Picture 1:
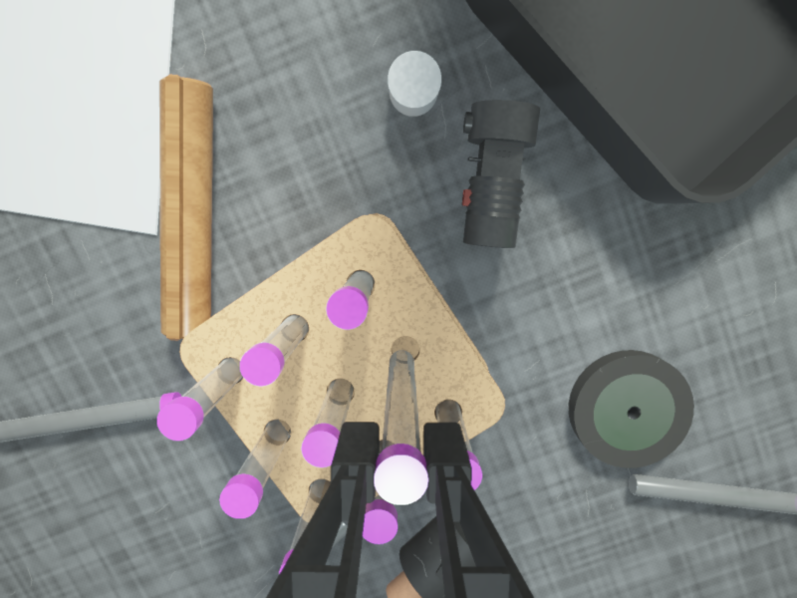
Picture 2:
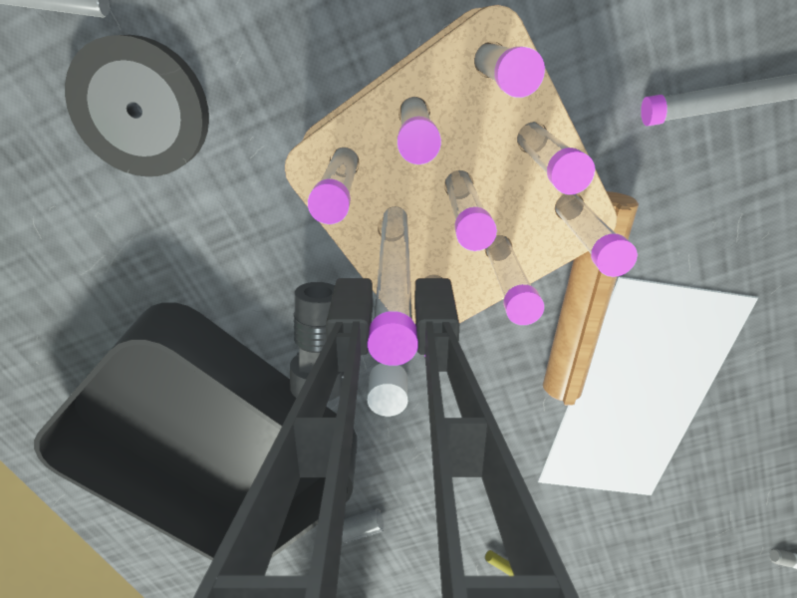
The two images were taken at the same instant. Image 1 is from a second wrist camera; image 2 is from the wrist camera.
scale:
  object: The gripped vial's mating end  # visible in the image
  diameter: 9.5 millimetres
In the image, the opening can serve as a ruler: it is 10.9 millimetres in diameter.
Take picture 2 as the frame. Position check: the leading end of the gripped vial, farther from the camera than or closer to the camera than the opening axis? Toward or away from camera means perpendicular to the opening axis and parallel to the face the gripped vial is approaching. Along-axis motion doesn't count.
closer
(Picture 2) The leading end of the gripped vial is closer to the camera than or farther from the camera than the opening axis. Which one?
closer
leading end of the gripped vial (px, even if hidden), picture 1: (401, 361)
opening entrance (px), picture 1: (405, 349)
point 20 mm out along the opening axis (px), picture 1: (405, 365)
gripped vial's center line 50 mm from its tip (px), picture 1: (401, 411)
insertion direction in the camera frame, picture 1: [0.01, -0.18, 0.98]
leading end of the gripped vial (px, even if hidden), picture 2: (395, 217)
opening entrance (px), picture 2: (391, 228)
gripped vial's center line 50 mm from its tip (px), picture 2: (394, 274)
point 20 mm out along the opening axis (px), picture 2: (390, 248)
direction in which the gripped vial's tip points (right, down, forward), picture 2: [0.00, -0.48, 0.88]
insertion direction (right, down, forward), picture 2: [0.00, -0.48, 0.88]
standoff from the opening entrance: 0.6 mm
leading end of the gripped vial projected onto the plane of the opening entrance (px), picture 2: (395, 217)
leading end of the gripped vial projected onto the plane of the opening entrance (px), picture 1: (401, 361)
